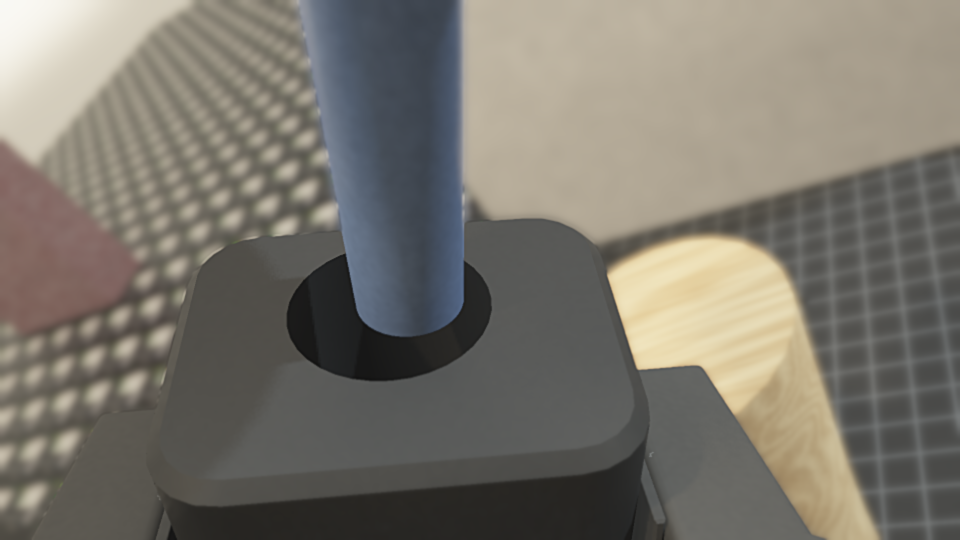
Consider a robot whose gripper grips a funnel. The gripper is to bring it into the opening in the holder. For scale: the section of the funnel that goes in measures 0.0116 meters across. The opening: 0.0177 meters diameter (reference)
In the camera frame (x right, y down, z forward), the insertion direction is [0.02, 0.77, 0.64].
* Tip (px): (410, 299)
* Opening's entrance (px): (389, 306)
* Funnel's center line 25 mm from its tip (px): (384, 26)
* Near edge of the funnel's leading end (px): (414, 335)
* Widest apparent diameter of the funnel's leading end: 107 px
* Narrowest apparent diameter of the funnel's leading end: 70 px
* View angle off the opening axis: 48 degrees
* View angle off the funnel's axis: 49 degrees
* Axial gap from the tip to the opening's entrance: 0.2 mm
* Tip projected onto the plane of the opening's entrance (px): (410, 300)
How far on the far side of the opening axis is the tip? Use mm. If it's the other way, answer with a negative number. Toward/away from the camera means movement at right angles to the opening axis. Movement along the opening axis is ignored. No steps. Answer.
+0.4
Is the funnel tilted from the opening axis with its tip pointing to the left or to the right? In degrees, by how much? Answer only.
0 degrees
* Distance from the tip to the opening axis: 1.9 mm
